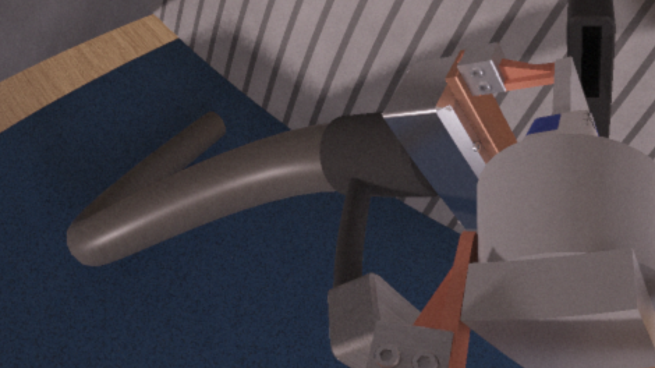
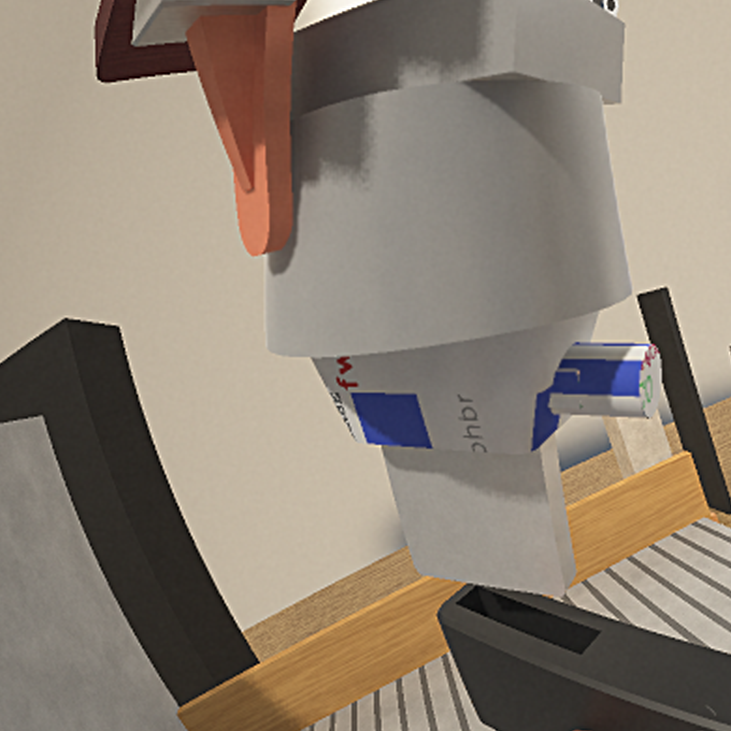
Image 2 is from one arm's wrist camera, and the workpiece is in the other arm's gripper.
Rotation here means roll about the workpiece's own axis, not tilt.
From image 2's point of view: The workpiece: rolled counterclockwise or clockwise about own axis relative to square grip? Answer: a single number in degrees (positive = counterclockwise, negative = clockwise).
14.3

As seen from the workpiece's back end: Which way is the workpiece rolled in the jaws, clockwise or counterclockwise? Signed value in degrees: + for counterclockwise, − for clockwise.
14.3

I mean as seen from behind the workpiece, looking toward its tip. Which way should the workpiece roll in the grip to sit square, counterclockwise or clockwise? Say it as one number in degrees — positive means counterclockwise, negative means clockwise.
-14.3

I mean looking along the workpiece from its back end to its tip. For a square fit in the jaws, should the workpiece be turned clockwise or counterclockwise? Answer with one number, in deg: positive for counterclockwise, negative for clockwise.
-14.3
